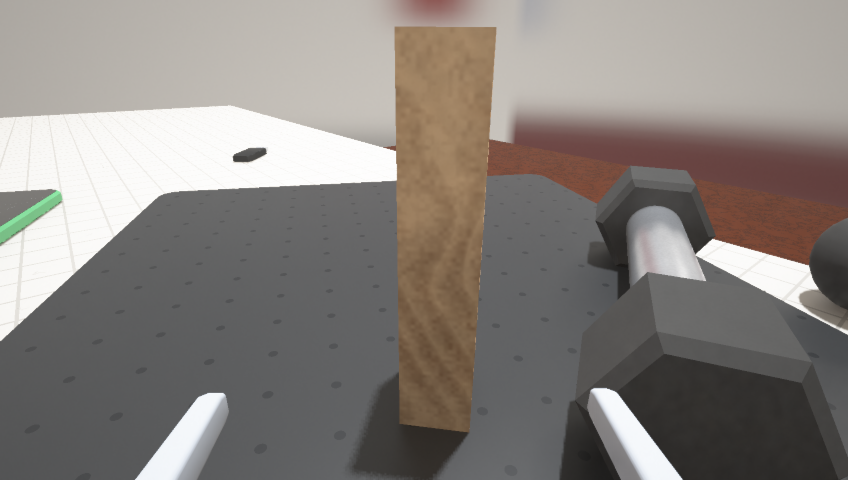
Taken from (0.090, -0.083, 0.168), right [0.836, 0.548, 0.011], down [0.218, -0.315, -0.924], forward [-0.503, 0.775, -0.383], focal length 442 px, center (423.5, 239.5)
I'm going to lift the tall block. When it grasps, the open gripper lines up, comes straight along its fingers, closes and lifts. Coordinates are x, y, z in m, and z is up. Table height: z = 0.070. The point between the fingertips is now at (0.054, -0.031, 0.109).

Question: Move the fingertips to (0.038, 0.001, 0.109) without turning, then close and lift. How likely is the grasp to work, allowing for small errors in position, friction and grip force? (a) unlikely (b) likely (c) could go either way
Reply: c

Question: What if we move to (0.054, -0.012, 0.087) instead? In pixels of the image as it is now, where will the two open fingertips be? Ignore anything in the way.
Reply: (315, 429) and (595, 425)

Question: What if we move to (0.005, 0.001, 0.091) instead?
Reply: (234, 323) and (447, 322)

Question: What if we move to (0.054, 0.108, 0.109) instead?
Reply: (519, 206) and (672, 206)
